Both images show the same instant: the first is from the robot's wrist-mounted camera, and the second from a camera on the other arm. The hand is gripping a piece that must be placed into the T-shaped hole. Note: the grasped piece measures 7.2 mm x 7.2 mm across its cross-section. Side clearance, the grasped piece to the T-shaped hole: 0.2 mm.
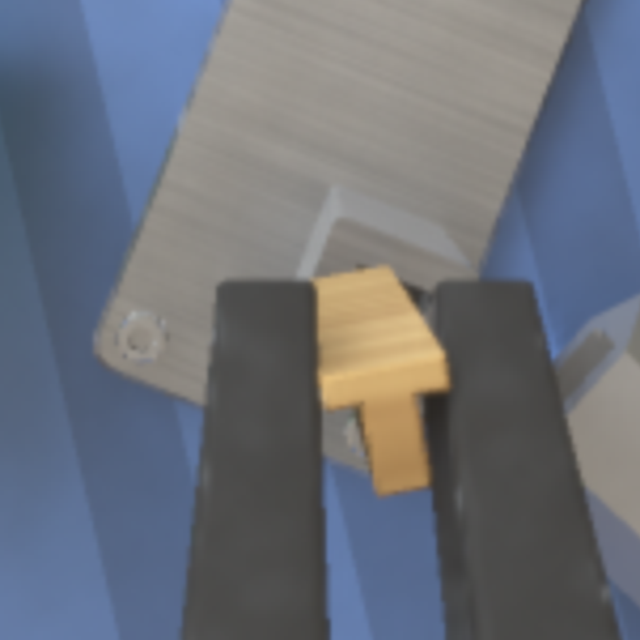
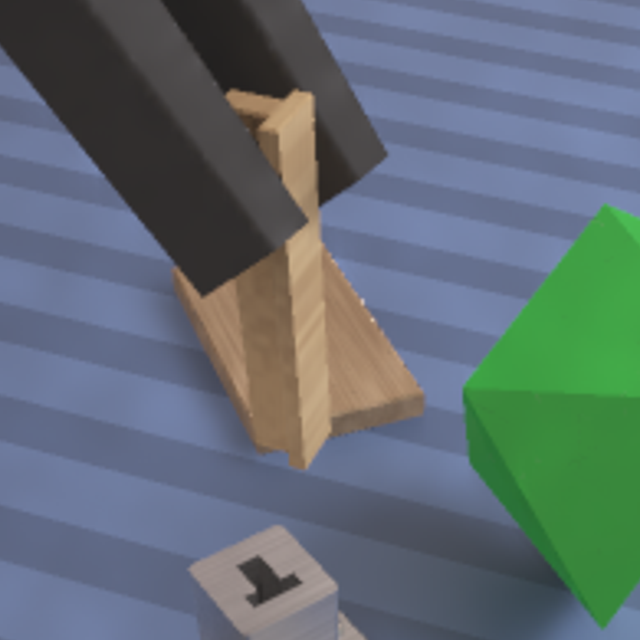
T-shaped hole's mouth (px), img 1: (381, 316)
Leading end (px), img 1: (351, 318)
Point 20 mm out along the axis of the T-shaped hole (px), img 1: (390, 352)
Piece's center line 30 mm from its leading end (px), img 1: (381, 396)
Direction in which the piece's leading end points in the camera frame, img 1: [0.00, 0.03, 1.00]
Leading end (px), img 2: (289, 444)
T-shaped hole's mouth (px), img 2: (263, 577)
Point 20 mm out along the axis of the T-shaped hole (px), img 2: (253, 459)
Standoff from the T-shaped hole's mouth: 0.0215 m
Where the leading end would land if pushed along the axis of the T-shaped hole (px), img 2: (295, 572)
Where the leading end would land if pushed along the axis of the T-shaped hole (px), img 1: (346, 283)
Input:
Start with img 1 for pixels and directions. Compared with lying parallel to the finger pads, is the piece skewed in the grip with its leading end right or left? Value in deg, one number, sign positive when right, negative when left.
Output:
0
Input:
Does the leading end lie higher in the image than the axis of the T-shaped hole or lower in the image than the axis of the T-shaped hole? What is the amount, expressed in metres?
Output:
Higher, 0.0029 m
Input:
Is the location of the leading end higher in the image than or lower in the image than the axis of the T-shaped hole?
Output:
Higher
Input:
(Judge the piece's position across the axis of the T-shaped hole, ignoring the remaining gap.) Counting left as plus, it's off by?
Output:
3.1 mm
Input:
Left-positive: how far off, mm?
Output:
3.1 mm
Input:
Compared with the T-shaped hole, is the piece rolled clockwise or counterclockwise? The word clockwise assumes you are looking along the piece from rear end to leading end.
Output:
Counterclockwise
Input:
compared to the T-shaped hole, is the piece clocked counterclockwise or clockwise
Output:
counterclockwise
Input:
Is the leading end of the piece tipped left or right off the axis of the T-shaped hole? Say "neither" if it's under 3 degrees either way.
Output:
neither
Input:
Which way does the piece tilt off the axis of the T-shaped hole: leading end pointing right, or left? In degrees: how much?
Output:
Left, 2 degrees
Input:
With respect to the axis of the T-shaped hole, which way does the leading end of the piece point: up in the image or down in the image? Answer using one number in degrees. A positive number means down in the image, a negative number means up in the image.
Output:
-1
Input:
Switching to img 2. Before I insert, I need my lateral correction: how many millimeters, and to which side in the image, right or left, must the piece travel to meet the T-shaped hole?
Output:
4.3 mm, left
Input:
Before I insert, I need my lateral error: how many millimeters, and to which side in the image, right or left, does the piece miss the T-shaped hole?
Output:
4.3 mm, right
